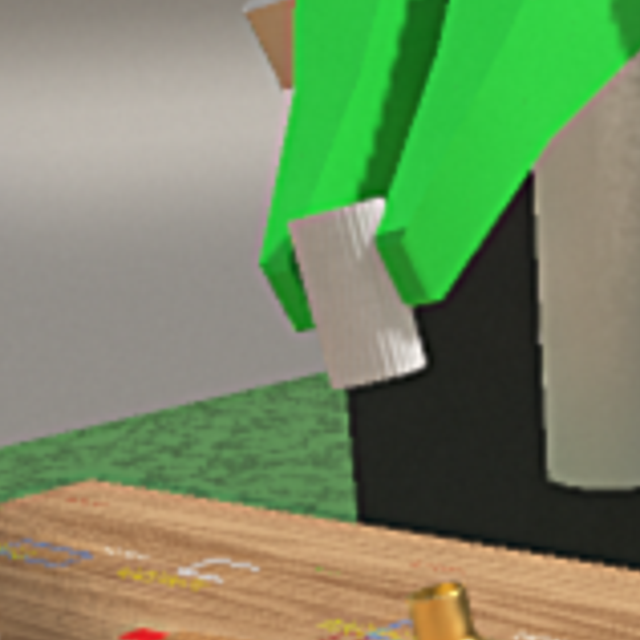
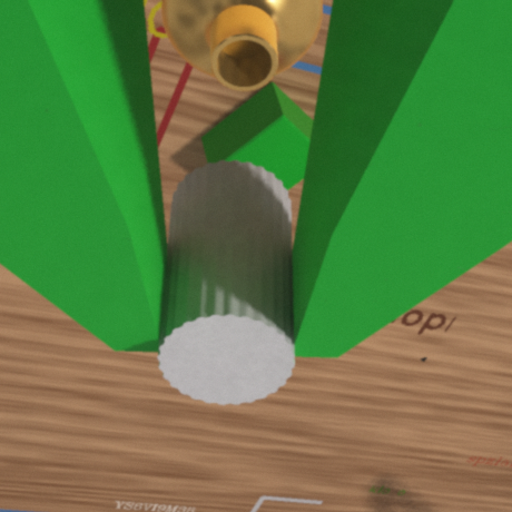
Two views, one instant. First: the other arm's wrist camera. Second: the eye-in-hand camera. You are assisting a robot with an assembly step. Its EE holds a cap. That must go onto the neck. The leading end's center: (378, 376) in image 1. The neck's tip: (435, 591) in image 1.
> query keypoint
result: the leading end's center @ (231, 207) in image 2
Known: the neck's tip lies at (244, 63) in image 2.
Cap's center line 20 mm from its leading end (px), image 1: (350, 266)
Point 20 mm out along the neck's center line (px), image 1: (412, 487)
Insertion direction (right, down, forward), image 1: [0.21, 0.93, 0.30]
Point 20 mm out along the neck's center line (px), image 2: (247, 134)
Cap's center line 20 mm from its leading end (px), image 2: (228, 305)
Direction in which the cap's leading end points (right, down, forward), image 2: [0.00, -0.72, 0.69]
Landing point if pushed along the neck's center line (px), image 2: (228, 50)
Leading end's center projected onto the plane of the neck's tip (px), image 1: (426, 588)
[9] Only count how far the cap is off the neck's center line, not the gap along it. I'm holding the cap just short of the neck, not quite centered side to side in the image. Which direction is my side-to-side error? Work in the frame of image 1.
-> Leftward.
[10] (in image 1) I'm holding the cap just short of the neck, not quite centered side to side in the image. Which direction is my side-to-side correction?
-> Rightward.
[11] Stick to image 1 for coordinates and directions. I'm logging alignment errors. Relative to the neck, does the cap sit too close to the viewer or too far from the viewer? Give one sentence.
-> It sits too far from the viewer.
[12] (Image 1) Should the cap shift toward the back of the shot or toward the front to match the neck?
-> Toward the front
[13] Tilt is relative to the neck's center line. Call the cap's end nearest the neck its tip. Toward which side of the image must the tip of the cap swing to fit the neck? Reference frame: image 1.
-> Left
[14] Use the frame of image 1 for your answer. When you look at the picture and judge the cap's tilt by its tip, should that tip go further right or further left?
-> The tip should go further left.
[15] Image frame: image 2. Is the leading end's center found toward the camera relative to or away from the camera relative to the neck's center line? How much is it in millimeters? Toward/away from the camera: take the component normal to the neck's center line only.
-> 3 mm toward
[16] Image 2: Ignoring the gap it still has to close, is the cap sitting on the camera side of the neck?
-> Yes
